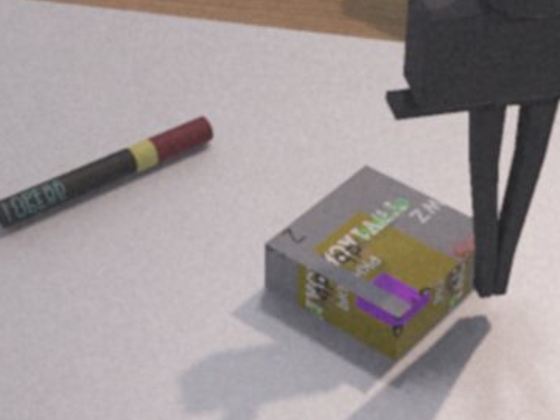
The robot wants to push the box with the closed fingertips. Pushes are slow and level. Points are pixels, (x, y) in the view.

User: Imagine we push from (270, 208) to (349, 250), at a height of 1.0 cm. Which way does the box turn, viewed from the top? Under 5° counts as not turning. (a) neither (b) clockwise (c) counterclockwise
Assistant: a
